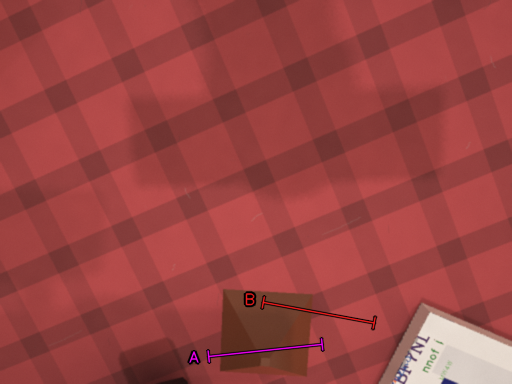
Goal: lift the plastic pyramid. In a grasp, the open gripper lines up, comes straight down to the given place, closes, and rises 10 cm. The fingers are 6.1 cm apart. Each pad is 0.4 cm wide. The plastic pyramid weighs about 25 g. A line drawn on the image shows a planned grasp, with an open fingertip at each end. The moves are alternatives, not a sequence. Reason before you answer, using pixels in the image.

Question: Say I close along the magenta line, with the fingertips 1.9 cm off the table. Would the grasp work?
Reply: Open fingertips: (208, 356) and (322, 344)
Way in: clear.
The fingers overlap it by 1.0 cm from their tips.
They meet a corner or a slope.
That's too steep for friction to hold.
Answer: No.

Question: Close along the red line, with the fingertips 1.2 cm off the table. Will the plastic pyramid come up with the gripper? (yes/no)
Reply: Open fingertips: (263, 302) and (374, 322)
Way in: clear.
Between the pads: nothing. They close 0.4 cm to the side of it.
Answer: no
